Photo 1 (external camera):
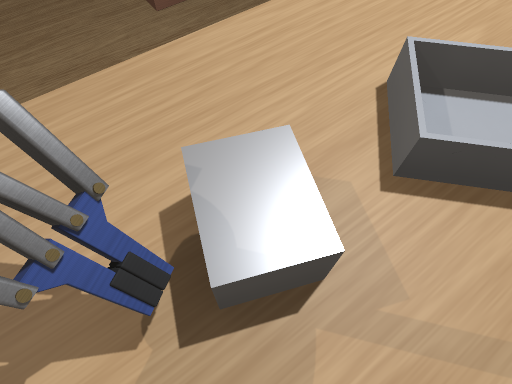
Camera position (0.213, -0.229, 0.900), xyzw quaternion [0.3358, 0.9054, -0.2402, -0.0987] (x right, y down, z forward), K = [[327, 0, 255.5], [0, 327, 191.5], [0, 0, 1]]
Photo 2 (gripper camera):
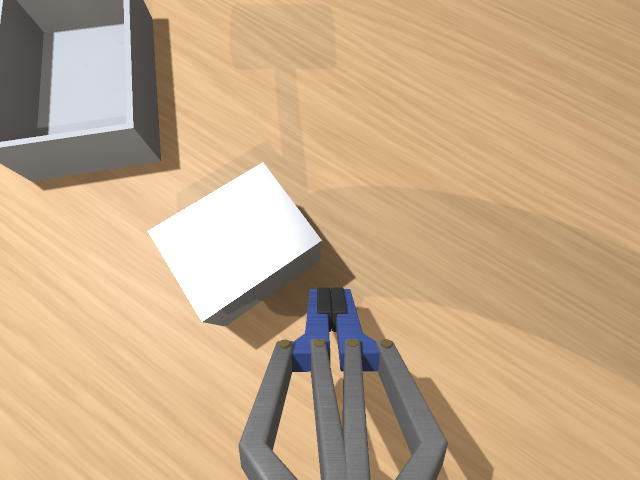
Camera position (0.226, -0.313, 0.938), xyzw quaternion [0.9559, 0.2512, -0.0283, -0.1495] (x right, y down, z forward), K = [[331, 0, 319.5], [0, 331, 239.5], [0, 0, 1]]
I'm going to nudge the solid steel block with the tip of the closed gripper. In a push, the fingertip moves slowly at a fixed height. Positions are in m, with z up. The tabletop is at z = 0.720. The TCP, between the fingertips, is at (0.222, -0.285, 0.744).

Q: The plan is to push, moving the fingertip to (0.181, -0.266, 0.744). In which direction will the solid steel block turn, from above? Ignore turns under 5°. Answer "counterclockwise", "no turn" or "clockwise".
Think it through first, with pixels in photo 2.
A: The push goes from (330, 296) to (287, 235).
In photo 2, it goes mostly up.
The center of mass is at (243, 247).
The push's line passes right of the center of mass.
Pushing up, right of the center of mass, turns it counterclockwise.
Answer: counterclockwise
